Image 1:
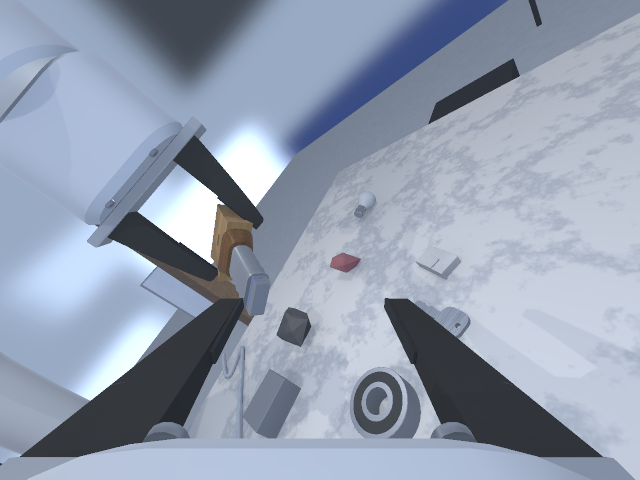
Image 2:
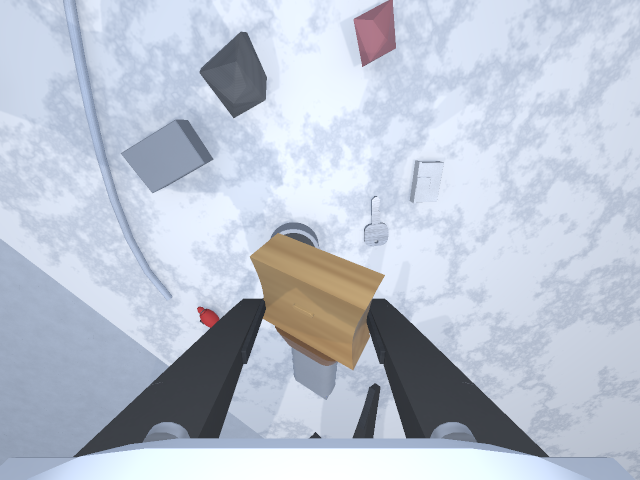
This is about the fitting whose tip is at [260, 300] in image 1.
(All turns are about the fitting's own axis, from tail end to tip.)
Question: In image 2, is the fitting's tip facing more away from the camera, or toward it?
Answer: away
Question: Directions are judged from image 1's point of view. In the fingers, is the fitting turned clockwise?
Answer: no
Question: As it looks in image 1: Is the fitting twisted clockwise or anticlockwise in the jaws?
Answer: anticlockwise
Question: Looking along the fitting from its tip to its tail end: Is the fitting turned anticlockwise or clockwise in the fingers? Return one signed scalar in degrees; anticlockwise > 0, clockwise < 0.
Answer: 31
